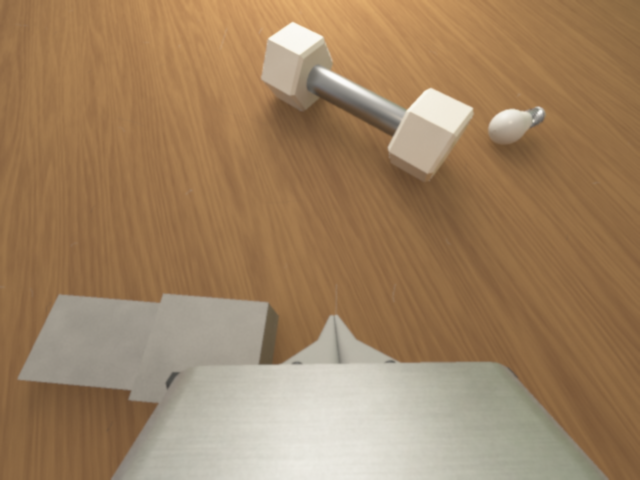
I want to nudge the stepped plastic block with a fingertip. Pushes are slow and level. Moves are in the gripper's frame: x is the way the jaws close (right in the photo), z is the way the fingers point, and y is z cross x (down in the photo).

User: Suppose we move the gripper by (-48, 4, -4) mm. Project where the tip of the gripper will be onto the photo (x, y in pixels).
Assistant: (247, 333)

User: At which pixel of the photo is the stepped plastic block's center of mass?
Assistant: (185, 347)

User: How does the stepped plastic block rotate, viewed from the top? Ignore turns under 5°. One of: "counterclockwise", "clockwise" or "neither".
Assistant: neither

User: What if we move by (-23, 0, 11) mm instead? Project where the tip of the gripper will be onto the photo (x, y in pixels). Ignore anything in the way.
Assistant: (294, 312)

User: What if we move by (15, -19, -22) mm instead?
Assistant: (369, 314)

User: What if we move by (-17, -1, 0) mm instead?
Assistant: (304, 320)
